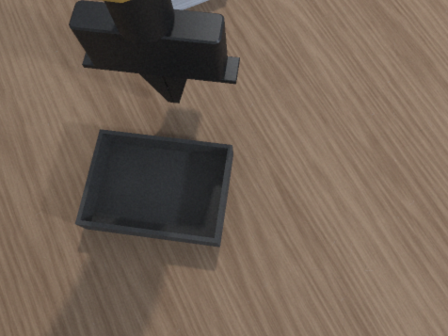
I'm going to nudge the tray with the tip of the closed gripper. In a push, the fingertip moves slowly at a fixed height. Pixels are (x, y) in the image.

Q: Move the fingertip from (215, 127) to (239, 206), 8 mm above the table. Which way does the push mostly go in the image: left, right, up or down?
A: down

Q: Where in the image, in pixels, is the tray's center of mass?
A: (160, 188)

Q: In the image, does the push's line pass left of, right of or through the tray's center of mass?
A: Right of it

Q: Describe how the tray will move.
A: It slides, and turns clockwise by about 35° (seen from above).
